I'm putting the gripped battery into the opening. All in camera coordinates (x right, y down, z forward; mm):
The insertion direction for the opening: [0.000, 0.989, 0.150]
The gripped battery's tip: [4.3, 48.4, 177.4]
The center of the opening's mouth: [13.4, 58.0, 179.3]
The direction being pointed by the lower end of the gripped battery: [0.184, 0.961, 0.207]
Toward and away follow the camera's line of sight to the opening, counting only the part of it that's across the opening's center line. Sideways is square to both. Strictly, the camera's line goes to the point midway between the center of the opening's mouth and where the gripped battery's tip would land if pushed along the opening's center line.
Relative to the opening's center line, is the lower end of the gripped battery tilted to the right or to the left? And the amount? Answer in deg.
right, 10°

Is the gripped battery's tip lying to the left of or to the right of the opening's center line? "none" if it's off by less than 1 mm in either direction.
left

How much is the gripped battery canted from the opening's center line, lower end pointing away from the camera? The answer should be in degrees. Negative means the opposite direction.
4

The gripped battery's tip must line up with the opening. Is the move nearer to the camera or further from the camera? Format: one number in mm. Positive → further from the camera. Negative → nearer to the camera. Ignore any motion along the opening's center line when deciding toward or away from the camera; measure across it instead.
1
